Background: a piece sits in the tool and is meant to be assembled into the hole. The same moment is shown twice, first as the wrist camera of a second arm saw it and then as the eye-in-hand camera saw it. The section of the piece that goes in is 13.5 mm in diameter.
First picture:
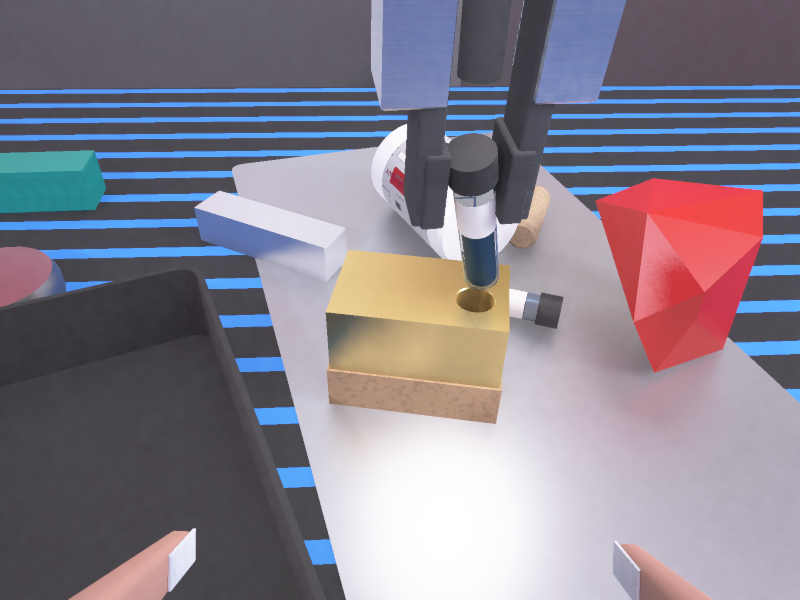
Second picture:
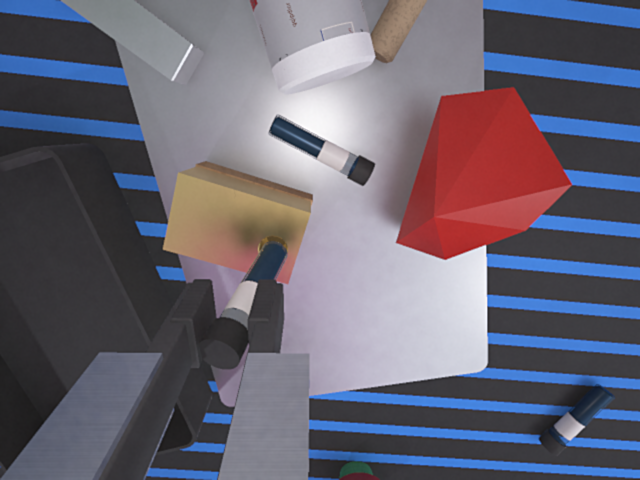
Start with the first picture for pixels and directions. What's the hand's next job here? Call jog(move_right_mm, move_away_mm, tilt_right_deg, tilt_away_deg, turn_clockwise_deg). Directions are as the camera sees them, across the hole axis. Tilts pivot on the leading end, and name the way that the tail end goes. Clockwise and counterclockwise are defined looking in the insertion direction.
jog(-1.4, -3.1, 7, 20, 0)
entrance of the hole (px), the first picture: (475, 299)
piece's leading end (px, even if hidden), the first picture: (481, 276)
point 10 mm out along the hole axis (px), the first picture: (477, 279)
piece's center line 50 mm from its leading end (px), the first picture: (473, 188)
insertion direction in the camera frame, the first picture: [-0.02, 0.78, 0.63]
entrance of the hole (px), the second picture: (273, 249)
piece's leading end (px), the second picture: (275, 251)
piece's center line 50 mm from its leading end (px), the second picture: (236, 322)
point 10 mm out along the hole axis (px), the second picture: (271, 256)
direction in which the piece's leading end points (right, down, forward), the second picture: [0.21, -0.54, 0.81]
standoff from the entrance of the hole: 9 mm
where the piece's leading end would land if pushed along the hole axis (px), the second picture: (277, 245)
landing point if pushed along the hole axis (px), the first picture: (479, 295)
